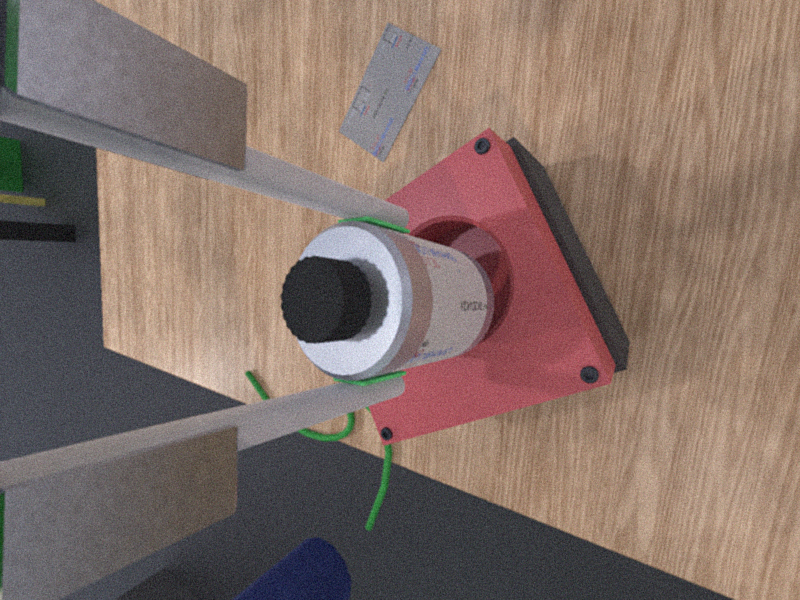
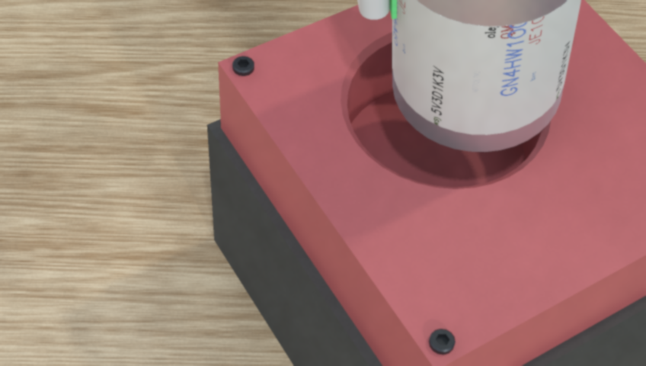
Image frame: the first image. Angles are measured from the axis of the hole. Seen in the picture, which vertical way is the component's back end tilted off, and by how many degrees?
Up, 6°
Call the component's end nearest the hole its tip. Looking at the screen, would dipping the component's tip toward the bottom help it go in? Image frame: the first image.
No
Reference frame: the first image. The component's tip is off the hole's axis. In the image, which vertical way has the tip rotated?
Down
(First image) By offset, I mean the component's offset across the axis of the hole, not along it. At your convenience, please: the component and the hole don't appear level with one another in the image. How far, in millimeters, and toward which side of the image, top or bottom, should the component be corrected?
Toward the top, 8.3 mm
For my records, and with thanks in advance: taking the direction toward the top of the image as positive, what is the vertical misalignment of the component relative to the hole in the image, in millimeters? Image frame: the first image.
-8.3 mm
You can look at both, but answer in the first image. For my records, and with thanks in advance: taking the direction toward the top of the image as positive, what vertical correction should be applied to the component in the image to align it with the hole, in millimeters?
+8.3 mm
